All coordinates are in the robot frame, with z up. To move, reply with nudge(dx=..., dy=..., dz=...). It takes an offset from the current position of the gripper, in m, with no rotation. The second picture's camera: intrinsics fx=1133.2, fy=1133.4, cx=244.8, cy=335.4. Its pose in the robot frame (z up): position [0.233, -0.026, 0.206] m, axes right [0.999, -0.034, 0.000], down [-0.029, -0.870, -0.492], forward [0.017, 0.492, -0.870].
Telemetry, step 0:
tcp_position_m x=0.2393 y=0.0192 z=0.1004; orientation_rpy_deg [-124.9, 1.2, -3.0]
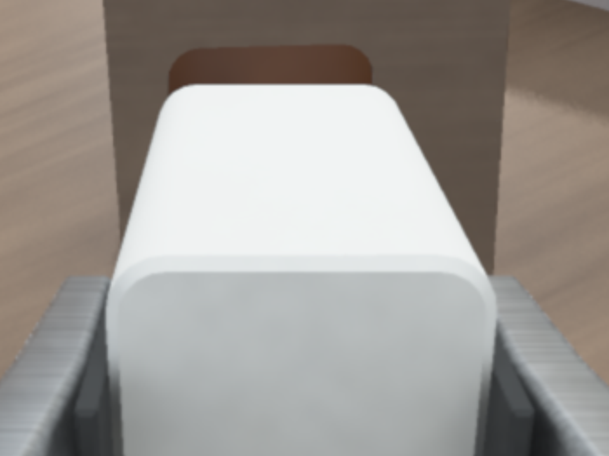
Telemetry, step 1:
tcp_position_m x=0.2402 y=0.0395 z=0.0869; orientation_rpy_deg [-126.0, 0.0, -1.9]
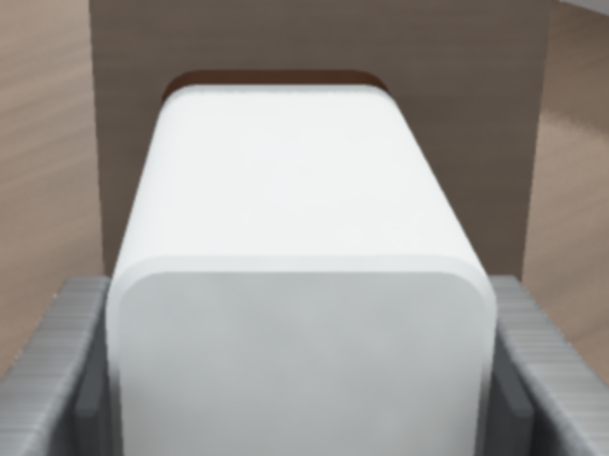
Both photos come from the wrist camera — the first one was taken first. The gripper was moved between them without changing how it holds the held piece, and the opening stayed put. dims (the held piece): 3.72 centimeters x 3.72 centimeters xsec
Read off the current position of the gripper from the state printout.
x=0.2402 y=0.0395 z=0.0869
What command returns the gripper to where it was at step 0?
nudge(dx=-0.0009, dy=-0.0203, dz=0.0135)
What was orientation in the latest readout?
[-126.0, 0.0, -1.9]
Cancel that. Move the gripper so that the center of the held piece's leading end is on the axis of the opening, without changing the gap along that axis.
nudge(dx=-0.0002, dy=0.0000, dz=0.0000)
